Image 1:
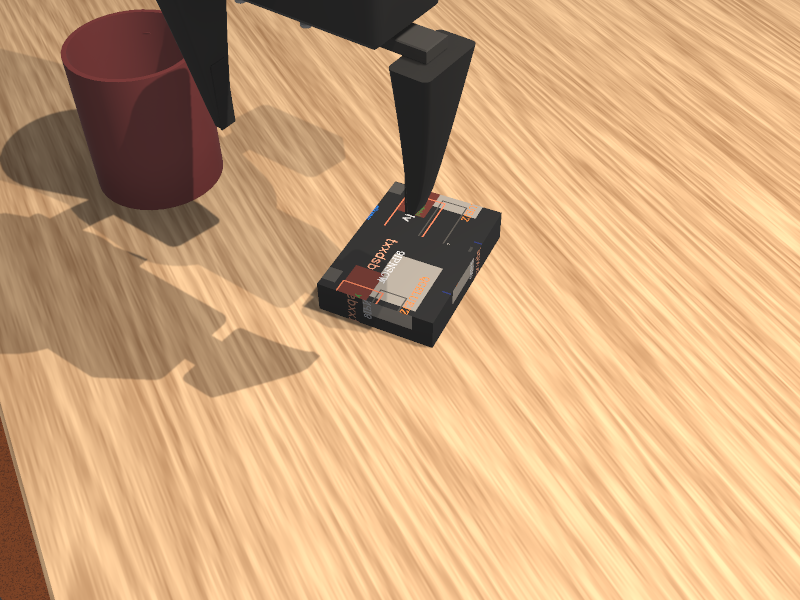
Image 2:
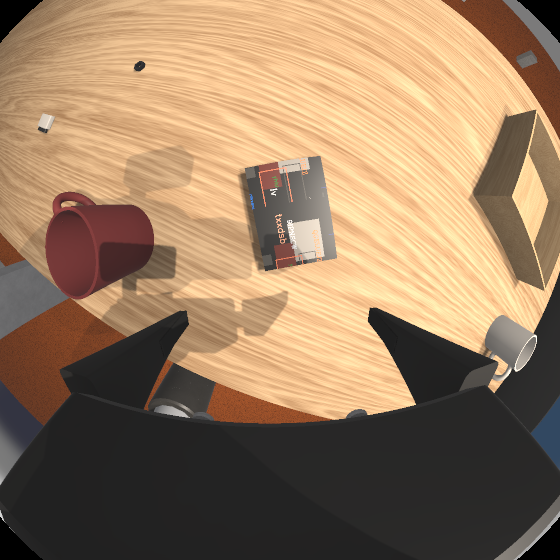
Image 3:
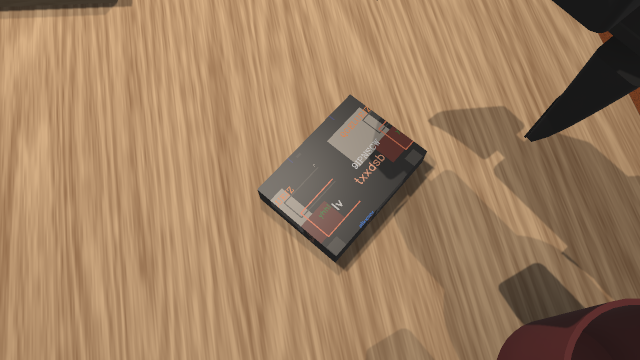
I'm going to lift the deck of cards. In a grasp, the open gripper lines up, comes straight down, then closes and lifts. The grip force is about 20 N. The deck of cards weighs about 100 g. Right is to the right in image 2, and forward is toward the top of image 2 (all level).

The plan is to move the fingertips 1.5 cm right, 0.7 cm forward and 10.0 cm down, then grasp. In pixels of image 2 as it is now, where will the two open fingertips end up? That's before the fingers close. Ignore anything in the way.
(237, 267) and (346, 266)

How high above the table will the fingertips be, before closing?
0.8 cm

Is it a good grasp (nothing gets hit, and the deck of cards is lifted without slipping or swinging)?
No

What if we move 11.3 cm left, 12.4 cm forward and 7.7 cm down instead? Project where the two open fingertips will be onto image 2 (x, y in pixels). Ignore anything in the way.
(112, 163) and (209, 142)

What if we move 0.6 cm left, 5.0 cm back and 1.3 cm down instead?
(197, 368) and (343, 367)
